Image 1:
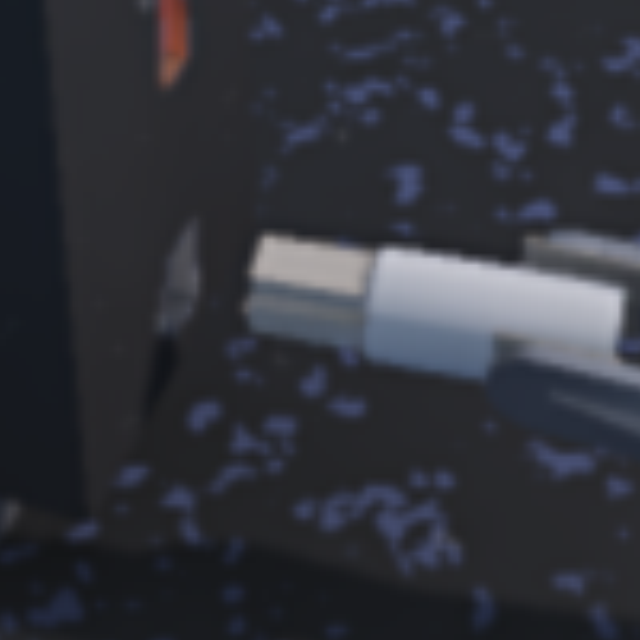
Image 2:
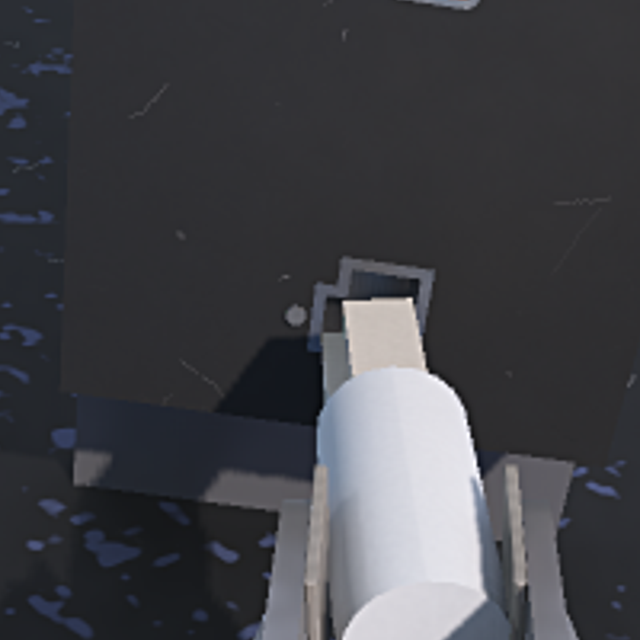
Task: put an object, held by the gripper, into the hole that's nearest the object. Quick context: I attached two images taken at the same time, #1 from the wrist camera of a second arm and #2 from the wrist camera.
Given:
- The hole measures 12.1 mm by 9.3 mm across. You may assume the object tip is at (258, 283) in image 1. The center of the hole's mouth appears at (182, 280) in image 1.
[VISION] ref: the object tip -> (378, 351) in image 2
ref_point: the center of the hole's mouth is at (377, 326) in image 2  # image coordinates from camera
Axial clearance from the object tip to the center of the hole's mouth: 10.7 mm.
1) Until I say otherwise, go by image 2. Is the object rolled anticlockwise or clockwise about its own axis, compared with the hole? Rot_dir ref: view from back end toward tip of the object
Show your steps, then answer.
Across its tip, its midline runs from (333, 354) to (423, 349)
Matched to the hole, that would run from (333, 347) to (422, 356)
So it's rolled about 9° anticlockwise
Answer: Anticlockwise
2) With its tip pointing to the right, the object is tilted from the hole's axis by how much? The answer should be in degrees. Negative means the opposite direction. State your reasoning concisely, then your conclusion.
Tip at (378, 351)
30 mm back along its center line: (407, 531)
If it were straight, that would be at (370, 530)
The difference has a component of 36.5 px to the right
At about 12.16 px/mm, that's 36.5 / 12.16 = 3.0 mm
Its back end leans asin(3.0 / 30) = 6° that way, so its tip points to the left
Answer: -6
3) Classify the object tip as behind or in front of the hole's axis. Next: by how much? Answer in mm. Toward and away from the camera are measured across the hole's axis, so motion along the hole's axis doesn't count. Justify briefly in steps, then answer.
Image 2: tip at (378, 351), hole at (377, 326)
Image 1: tip at (258, 283), hole at (182, 280)
Let g be the gap along the axis, d the offset away from image 2's camera, and s the offset to the right in image 2
s ≈ 0.1 mm
In image 2 it looks 2.4 mm out along the axis: 0.47 g + 0.88 d = 2.4
In image 1 it looks 9.6 mm out along the axis: 0.96 g + 0.23 d + 0.18 s = 9.6
Solving: g = 10.7 mm, d = -3.0 mm
Answer: In front, 3.0 mm
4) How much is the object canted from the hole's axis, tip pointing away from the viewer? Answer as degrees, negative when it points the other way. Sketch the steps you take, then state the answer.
Tip at (378, 351)
30 mm back along its center line: (407, 531)
If it were straight, that would be at (370, 530)
The difference has a component of 1.1 px away from the viewer
At about 9.9 px/mm, that's 1.1 / 9.9 = 0.1 mm
Its back end leans asin(0.1 / 30) = 0° that way
Answer: 0
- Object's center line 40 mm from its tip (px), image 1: (569, 336)
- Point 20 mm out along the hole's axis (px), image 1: (327, 316)
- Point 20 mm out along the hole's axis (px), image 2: (373, 428)
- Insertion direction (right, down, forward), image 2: [0.00, -0.59, 0.81]
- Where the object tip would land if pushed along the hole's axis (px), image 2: (380, 301)
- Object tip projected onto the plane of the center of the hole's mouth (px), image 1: (181, 264)
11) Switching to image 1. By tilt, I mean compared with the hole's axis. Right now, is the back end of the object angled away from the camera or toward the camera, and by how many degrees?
Away from the camera, 4 degrees
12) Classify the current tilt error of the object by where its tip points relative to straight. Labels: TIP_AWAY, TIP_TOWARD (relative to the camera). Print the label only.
TIP_TOWARD
